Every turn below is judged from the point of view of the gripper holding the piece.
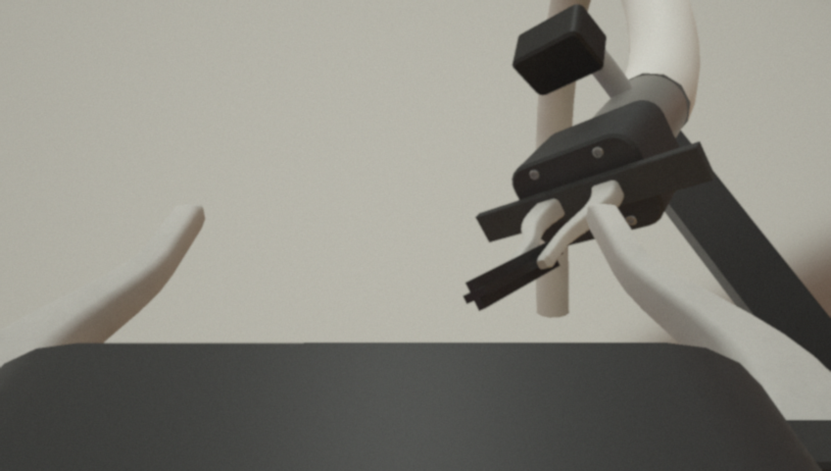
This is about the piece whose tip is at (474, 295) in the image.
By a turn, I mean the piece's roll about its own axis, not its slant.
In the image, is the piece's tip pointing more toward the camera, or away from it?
toward
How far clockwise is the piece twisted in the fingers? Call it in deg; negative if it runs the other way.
10
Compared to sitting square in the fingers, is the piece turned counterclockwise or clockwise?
clockwise
